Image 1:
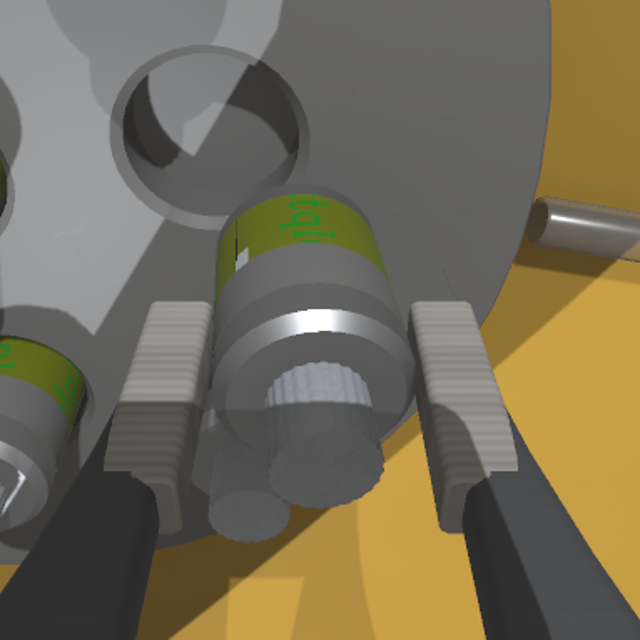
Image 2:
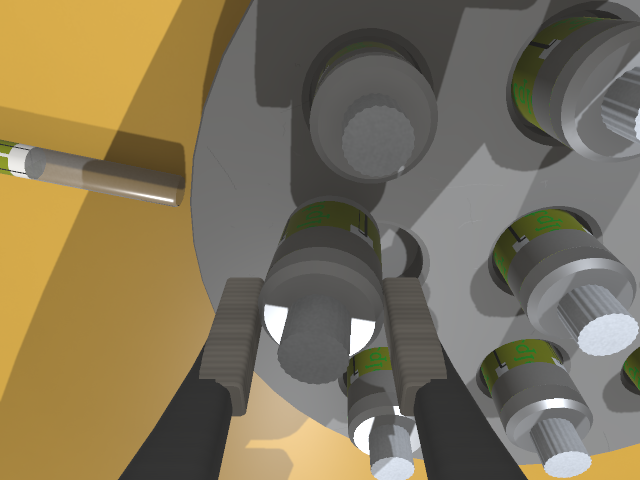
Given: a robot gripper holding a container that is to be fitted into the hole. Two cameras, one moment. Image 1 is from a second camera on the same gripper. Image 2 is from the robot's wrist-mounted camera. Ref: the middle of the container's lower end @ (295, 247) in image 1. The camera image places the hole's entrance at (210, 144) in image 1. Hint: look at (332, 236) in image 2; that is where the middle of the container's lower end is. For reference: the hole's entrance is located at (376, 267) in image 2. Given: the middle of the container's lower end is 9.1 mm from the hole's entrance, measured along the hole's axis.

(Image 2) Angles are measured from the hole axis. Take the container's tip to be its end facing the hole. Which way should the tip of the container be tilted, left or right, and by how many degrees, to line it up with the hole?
Left, 3 degrees
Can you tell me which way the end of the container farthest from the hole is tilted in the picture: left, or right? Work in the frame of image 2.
Left
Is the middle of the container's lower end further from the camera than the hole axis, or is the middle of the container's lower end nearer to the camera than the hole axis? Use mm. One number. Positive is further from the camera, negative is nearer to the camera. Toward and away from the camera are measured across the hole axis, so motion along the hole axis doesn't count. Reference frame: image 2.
-19
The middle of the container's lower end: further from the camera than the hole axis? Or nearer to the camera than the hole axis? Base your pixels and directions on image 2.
Nearer
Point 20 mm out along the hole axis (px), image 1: (199, 194)
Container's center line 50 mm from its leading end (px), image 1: (325, 462)
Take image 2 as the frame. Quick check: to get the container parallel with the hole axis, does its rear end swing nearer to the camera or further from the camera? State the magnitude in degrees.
Further, 1°
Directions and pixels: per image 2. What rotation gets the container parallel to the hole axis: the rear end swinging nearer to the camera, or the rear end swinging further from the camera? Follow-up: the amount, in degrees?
Further, 1°
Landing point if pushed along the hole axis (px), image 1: (295, 223)
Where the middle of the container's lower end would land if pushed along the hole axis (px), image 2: (332, 223)
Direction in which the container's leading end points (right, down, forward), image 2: [0.09, -0.48, 0.87]
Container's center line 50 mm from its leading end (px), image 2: (313, 354)
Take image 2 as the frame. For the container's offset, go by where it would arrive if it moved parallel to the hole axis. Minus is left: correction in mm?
14 mm
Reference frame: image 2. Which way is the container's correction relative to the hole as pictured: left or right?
Right
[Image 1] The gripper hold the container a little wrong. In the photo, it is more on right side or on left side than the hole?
Right side
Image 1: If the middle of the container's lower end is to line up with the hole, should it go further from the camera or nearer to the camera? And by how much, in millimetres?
Nearer, 15 mm
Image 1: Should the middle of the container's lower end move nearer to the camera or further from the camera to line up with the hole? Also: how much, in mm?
Nearer, 15 mm
